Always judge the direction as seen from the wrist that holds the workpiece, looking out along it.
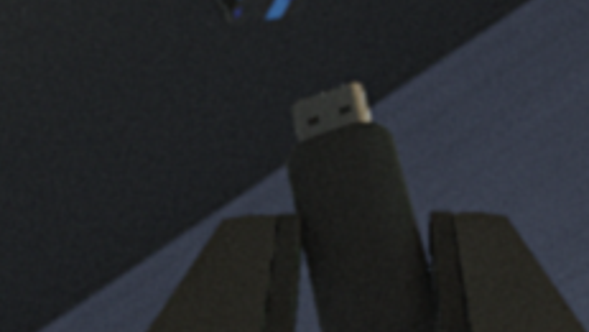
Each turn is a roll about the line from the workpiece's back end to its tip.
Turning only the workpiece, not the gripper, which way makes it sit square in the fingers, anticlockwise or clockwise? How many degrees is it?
16° clockwise
